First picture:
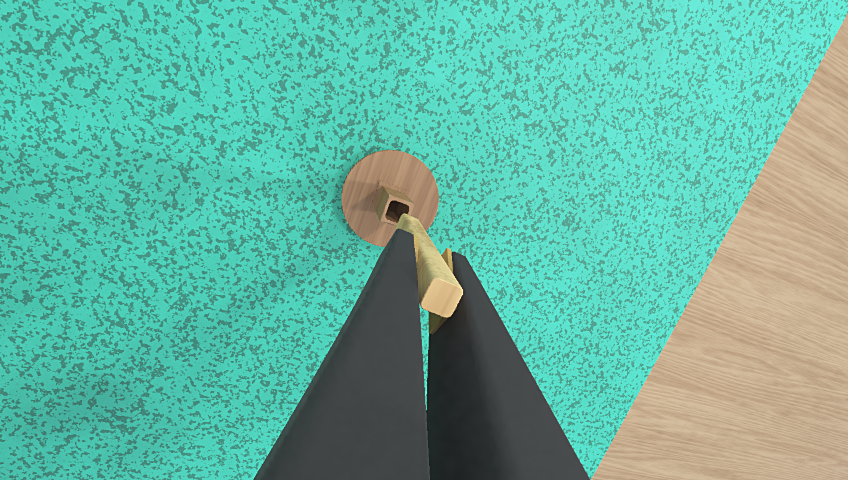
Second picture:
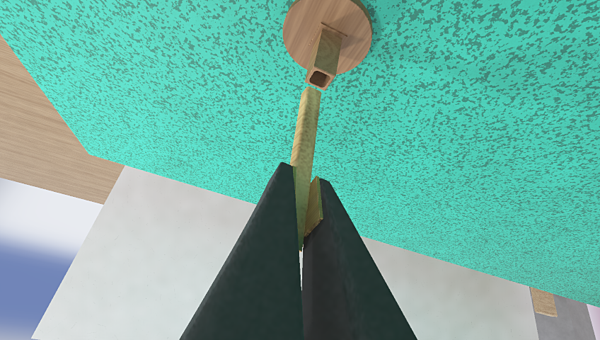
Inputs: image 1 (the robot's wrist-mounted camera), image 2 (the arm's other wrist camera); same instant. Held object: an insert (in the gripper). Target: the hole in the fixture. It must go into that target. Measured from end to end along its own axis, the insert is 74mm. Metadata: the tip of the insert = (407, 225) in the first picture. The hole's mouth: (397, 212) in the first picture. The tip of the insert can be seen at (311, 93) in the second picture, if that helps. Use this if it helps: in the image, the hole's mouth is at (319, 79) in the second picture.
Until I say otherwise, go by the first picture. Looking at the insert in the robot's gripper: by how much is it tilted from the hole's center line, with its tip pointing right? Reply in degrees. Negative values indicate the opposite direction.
3

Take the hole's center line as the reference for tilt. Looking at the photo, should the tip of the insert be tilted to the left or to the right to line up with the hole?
To the left.

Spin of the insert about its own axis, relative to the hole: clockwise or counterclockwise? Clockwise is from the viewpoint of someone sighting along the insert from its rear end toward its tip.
Clockwise

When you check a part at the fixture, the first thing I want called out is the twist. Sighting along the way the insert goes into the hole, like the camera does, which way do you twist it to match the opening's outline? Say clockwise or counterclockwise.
counterclockwise

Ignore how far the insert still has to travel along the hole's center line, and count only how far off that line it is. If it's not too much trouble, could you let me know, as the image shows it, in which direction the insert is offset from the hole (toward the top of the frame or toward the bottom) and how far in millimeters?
Toward the bottom of the frame, 2.7 mm

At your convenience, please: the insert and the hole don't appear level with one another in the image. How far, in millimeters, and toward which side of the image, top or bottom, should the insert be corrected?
Toward the top, 2.7 mm

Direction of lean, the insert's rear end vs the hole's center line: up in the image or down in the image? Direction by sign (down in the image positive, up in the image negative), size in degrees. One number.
-1

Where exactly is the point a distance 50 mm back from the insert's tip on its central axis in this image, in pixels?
(425, 264)

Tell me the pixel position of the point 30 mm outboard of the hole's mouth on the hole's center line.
(408, 229)

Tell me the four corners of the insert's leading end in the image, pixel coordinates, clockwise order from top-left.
(402, 212), (420, 220), (411, 237), (394, 229)

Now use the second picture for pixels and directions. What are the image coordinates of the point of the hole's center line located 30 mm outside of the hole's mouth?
(310, 126)

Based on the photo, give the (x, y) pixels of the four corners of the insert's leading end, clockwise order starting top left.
(307, 85), (322, 92), (314, 101), (300, 95)

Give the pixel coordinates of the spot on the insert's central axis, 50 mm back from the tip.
(297, 189)

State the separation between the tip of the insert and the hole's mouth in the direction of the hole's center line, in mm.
12.6 mm

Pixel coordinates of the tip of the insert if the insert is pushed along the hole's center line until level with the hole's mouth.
(315, 74)

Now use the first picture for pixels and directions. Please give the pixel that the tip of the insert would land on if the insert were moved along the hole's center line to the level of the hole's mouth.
(402, 218)

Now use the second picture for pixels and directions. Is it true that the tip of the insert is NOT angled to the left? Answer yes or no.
no

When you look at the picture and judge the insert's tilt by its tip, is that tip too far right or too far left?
The tip is too far left.
